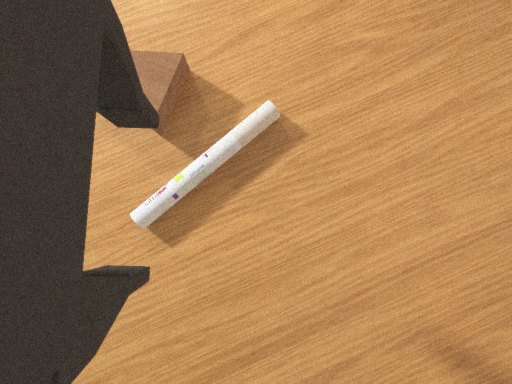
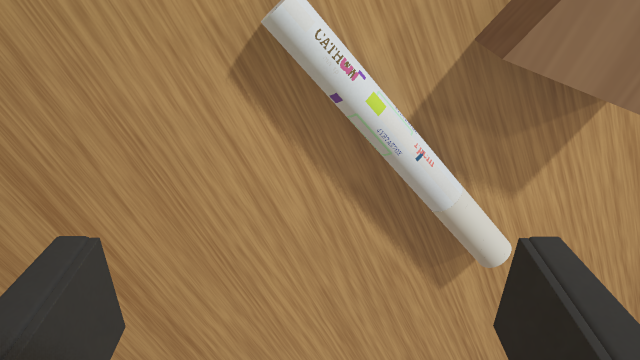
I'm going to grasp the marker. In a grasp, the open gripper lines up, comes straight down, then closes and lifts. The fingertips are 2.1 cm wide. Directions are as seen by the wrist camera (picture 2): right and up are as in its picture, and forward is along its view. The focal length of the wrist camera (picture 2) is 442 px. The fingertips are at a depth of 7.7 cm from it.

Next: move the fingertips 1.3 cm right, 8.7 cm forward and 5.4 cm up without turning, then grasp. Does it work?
Yes

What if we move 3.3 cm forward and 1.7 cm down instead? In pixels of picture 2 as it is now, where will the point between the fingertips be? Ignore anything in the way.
(313, 320)

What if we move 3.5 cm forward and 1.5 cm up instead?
(313, 192)

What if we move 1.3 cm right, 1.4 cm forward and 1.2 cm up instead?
(374, 210)

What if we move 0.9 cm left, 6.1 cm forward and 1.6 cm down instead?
(287, 289)

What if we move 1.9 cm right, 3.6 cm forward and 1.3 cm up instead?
(389, 200)

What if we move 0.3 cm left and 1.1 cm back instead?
(291, 300)

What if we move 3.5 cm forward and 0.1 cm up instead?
(313, 248)
